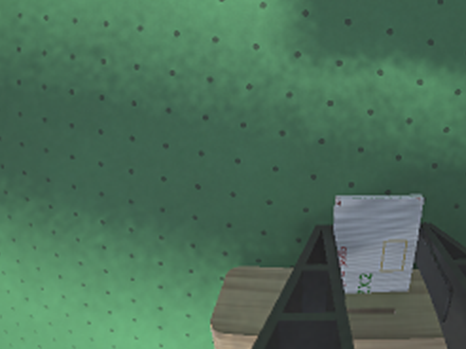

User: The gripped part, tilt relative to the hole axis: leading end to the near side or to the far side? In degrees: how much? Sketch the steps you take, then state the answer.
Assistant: Leading end at (369, 290)
30 mm back along its center line: (379, 203)
If it were straight, that would be at (376, 204)
The difference has a component of 1.2 px to the far side
At about 1.76 px/mm, that's 1.2 / 1.76 = 0.7 mm
Its rear end leans asin(0.7 / 30) = 1° that way, so its leading end points to the near side
Answer: near side, 1°
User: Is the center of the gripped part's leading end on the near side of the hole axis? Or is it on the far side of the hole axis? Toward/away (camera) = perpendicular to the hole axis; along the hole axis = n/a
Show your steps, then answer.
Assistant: Leading end at (369, 290), hole at (357, 311)
Gap along the axis ≈ 10.2 mm
Pushed straight in, it lands at (366, 314)
Its miss has a component of 3.0 px to the near side
Scale that way ≈ 2.1 px/mm
Offset = 3.0 / 2.1 = 1.4 mm
Answer: near side
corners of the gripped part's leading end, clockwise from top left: (329, 289), (406, 286), (408, 291), (330, 294)
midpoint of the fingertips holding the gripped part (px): (373, 238)
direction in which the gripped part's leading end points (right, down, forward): [0.00, 0.93, 0.37]
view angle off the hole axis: 47°
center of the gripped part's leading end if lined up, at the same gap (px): (359, 287)
